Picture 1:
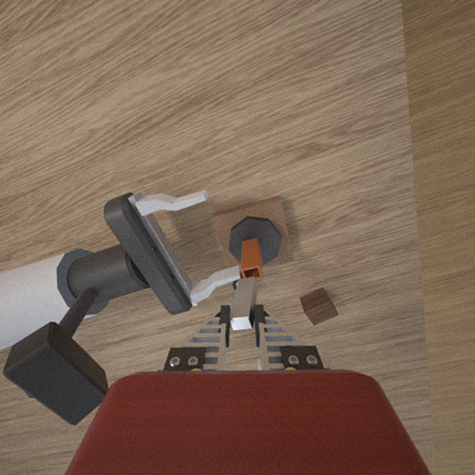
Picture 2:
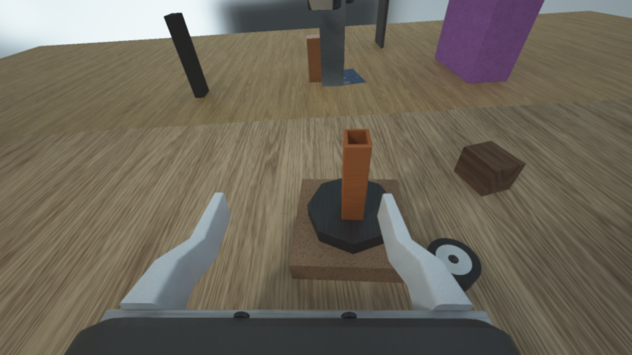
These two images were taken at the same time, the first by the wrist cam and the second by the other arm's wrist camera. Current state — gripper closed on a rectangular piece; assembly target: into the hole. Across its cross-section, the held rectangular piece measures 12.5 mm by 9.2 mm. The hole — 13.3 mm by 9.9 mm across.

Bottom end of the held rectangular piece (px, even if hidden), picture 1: [248, 282]
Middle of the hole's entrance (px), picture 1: [251, 273]
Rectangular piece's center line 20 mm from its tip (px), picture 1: [244, 301]
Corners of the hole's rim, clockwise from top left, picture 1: [243, 270], [257, 267], [260, 276], [246, 279]
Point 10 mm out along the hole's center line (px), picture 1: [251, 280]
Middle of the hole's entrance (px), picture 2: [357, 137]
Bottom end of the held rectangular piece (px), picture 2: [332, 80]
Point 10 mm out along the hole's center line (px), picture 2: [358, 119]
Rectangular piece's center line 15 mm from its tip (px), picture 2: [332, 44]
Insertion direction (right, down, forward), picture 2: [0.05, 0.75, 0.66]
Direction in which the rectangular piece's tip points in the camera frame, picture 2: [0.06, 0.66, 0.74]
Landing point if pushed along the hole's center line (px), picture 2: [333, 137]
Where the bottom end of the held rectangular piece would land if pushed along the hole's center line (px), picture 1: [248, 261]
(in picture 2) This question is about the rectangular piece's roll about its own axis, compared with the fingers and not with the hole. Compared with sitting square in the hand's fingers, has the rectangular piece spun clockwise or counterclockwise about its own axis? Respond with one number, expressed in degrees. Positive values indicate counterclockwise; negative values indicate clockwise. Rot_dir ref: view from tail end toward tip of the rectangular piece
16
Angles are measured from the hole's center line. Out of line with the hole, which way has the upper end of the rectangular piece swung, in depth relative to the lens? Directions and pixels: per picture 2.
Toward the lens
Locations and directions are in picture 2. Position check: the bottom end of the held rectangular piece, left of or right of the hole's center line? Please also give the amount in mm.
13 mm left
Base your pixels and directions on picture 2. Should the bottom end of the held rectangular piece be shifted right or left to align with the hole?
Right
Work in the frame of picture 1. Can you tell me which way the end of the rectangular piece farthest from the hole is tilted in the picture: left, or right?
Left
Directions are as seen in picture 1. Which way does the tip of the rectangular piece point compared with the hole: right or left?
Right
